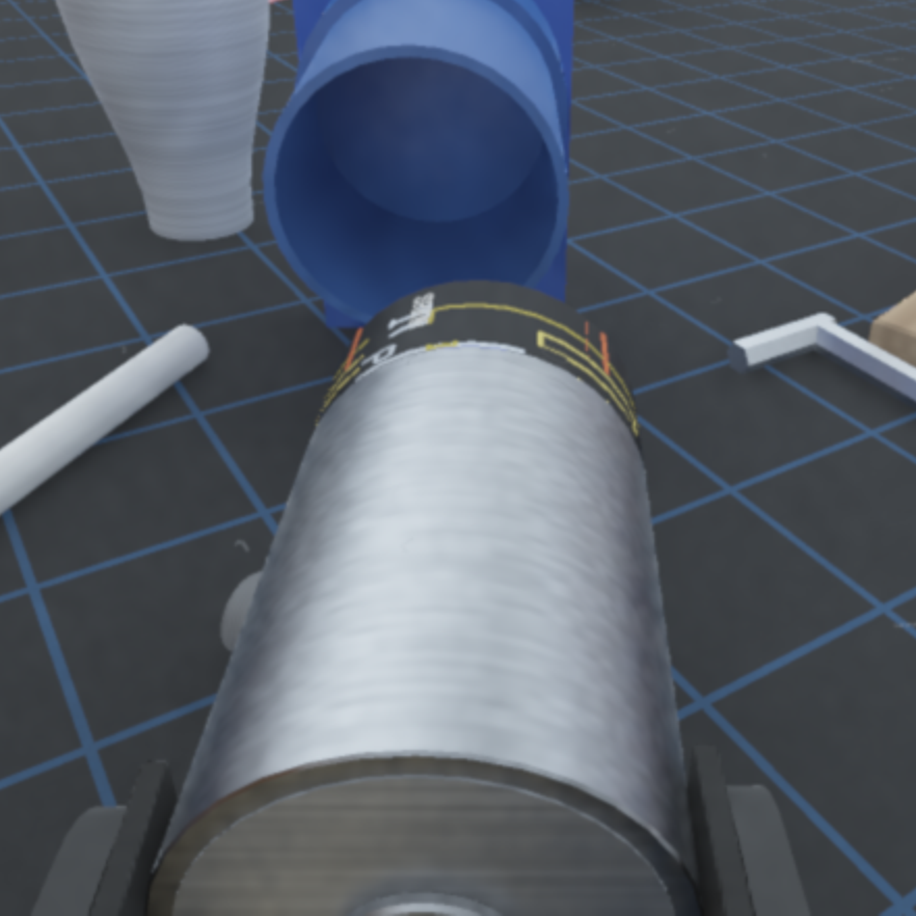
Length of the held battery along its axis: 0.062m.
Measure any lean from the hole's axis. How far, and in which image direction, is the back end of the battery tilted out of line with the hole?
3° to the left

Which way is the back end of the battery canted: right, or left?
It's canted left.

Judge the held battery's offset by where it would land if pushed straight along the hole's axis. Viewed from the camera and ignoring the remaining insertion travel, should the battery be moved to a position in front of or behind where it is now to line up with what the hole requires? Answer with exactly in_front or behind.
in_front

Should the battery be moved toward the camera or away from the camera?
toward the camera

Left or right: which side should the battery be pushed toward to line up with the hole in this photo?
left
